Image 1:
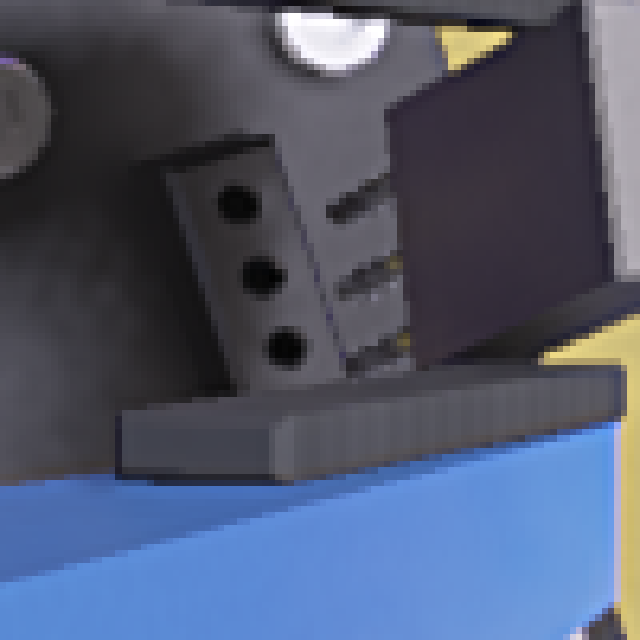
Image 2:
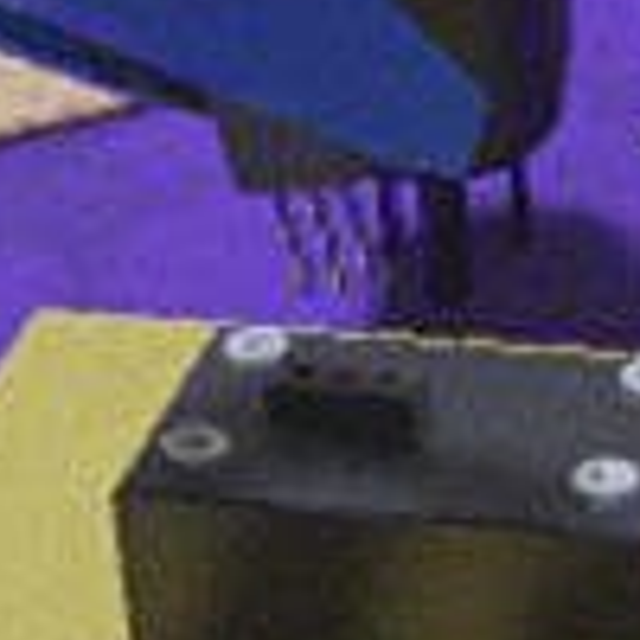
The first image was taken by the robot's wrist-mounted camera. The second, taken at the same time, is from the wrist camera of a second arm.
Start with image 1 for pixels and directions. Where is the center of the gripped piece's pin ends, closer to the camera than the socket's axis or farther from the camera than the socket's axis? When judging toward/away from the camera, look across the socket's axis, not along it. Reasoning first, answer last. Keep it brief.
Image 1: tip at x=350, y=289, socket at x=263, y=276
Image 2: tip at x=346, y=291, socket at x=345, y=374
Let g be the gap along the axis, d the offset away from image 1's camera, and s the offset downward in image 1
s ≈ 0.2 mm
In image 1 it looks 3.5 mm out along the axis: 0.41 g + 0.91 d = 3.5
In image 2 it looks 6.3 mm out along the axis: 0.87 g + 0.35 d - 0.34 s = 6.3
Solving: g = 7.1 mm, d = 0.7 mm
Final answer: farther

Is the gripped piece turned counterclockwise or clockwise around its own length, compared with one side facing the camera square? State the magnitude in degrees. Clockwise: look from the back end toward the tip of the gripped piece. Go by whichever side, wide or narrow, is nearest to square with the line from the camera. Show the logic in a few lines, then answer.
Across its tip, its midline runs from x=340, y=199 to x=360, y=380
Square to the camera, that would run from x=301, y=208 to x=398, y=370
So it's rolled about 25° clockwise
Final answer: clockwise, 25°

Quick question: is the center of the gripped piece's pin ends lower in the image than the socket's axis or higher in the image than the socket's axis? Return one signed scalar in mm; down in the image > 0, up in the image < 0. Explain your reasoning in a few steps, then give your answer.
Tip at x=350, y=289, socket at x=263, y=276
Gap along the axis ≈ 7.0 mm
Pushed straight in, it lands at x=279, y=282
Its miss has a component of 4.6 px down in the image
Scale that way ≈ 21.9 px/mm
Offset = 4.6 / 21.9 = 0.2 mm
Final answer: 0.2

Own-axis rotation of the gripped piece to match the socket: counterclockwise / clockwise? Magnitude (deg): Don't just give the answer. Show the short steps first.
Across its tip, its midline runs from x=340, y=199 to x=360, y=380
Matched to the socket, that would run from x=311, y=204 to x=389, y=374
So it's rolled about 19° clockwise
Final answer: counterclockwise, 19°

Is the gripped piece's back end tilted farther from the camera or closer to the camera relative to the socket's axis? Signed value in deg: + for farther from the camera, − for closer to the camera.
-2

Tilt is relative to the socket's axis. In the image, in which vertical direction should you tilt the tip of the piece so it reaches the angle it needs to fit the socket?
Up

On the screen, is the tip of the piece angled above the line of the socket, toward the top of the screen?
No
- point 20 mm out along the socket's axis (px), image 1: x=477, y=296
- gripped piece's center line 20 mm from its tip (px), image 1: x=570, y=179
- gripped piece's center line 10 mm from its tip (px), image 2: x=307, y=171
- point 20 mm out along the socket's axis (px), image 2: x=323, y=140
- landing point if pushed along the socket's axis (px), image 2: x=353, y=371

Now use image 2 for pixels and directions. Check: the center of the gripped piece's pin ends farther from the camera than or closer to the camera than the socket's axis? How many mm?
farther, 0.4 mm

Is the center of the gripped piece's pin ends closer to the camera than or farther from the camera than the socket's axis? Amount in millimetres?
farther, 0.4 mm
